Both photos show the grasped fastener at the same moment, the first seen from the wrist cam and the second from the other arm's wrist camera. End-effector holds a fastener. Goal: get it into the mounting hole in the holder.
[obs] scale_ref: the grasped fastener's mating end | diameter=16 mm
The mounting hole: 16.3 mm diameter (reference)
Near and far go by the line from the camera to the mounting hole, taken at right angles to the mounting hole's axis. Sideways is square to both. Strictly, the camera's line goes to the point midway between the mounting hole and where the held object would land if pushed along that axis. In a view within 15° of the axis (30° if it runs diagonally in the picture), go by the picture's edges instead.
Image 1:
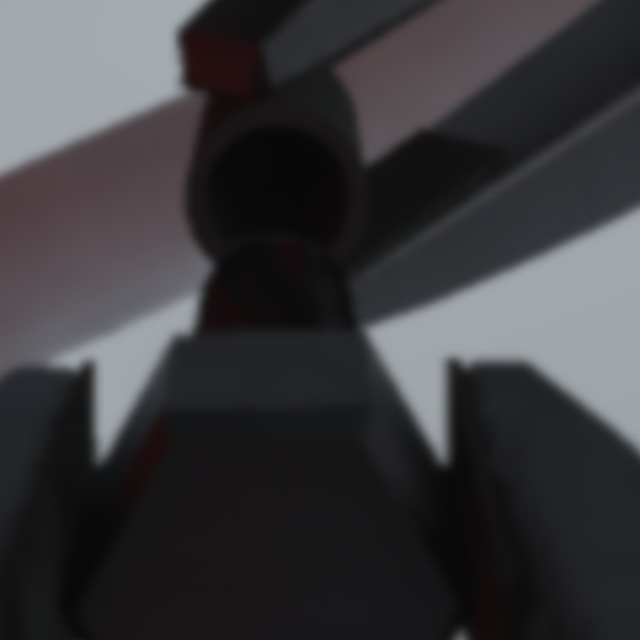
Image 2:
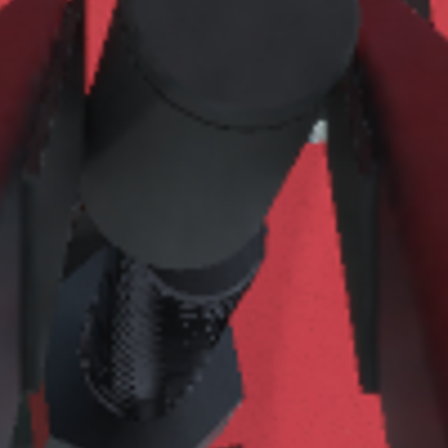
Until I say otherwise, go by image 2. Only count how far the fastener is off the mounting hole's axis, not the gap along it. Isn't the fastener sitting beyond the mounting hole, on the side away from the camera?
Yes
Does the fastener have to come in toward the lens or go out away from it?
in
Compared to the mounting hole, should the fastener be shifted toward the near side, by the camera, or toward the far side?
Toward the near side, 3.5 mm.
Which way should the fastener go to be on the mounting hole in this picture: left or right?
left
